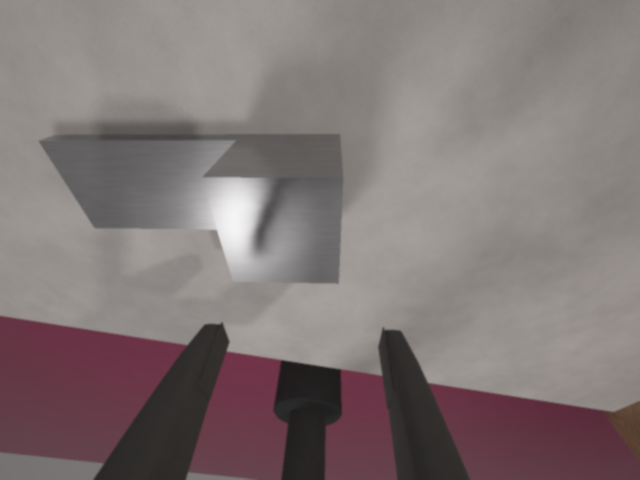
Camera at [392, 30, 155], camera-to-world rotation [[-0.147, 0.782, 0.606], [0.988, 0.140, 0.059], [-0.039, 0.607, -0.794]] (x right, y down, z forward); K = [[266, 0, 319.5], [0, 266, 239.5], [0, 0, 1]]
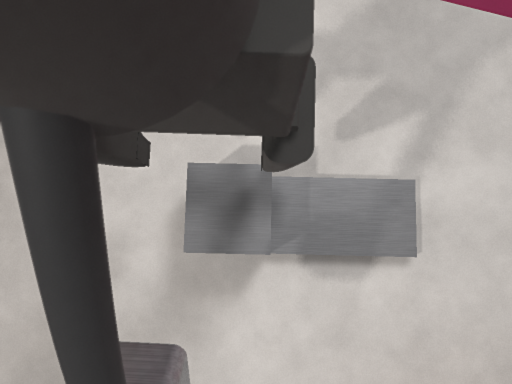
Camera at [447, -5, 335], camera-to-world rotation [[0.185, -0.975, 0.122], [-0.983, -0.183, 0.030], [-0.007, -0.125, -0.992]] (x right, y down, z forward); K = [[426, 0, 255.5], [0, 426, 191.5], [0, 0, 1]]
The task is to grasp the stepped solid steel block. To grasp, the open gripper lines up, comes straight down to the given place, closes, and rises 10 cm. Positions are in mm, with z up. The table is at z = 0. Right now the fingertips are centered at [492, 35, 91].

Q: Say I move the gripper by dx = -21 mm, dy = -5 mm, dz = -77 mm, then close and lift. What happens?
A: A finger hits the stepped solid steel block on the way in.

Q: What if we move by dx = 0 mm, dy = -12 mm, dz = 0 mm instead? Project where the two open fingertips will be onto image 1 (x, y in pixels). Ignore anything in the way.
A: [197, 328] and [351, 333]

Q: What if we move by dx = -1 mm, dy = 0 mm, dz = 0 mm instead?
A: [226, 331] and [380, 336]
